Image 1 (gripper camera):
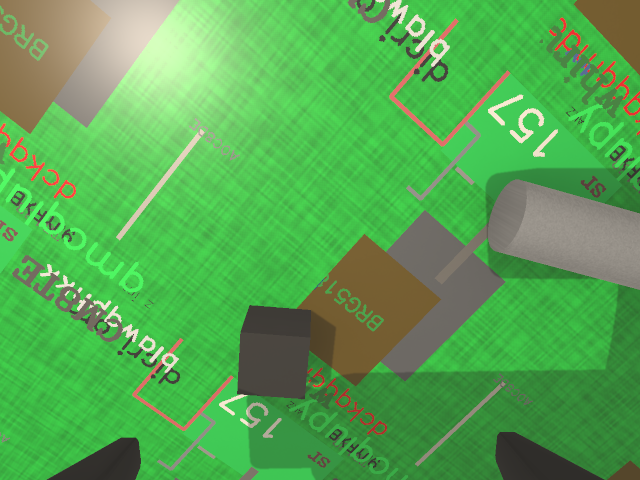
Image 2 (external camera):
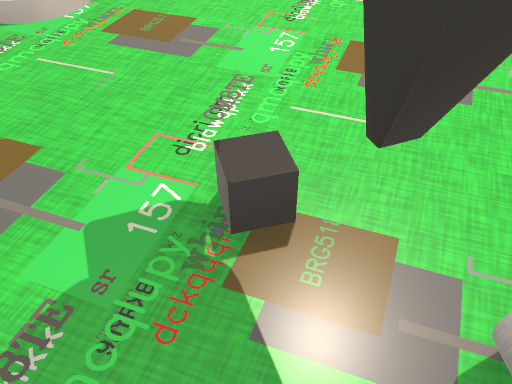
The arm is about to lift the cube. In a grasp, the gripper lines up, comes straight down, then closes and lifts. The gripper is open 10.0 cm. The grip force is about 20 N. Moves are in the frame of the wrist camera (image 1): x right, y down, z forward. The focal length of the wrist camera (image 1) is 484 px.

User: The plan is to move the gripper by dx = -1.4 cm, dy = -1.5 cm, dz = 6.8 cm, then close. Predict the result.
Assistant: It's held firmly, and lifts cleanly.

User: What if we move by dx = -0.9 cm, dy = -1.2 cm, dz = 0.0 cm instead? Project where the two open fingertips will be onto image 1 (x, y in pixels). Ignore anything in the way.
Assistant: (107, 407) and (464, 402)

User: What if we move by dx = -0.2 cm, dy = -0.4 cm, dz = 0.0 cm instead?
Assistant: (132, 435) and (488, 430)
